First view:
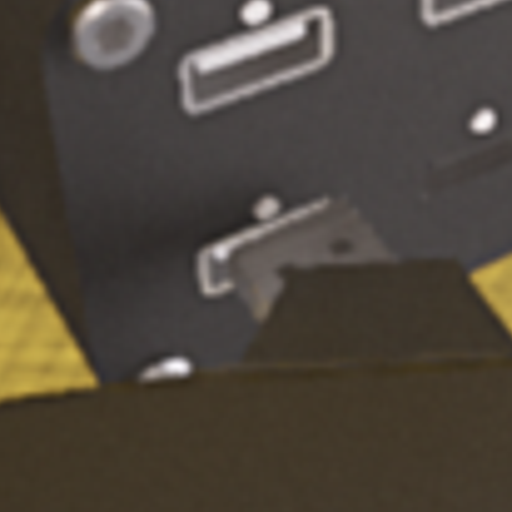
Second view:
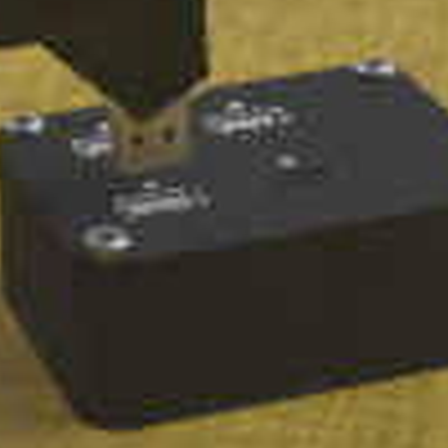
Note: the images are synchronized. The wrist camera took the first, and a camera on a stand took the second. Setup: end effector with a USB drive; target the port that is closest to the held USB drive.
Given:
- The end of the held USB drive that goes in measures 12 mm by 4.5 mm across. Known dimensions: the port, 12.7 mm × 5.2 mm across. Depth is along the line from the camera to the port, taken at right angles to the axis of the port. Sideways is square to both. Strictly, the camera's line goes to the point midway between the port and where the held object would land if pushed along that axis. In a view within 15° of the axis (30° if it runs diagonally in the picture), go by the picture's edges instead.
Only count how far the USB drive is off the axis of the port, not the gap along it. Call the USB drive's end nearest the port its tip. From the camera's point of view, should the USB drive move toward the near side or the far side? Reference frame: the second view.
Toward the near side.
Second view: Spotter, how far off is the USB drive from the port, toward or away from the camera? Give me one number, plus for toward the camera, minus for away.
-4.8 mm
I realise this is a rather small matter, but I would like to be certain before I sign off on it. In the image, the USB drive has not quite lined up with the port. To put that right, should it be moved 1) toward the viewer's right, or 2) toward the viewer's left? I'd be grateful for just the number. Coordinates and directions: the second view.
1
